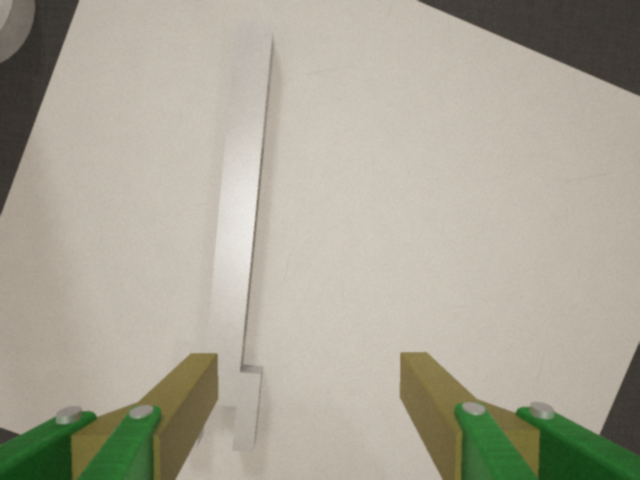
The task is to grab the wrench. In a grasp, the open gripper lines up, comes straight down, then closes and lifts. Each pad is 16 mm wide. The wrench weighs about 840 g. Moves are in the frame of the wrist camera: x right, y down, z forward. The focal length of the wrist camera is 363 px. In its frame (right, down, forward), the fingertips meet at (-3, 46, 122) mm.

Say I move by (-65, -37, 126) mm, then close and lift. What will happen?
It's held firmly, and lifts cleanly.

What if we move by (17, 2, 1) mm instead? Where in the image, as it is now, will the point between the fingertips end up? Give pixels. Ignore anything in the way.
(359, 381)

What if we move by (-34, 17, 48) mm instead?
(238, 373)
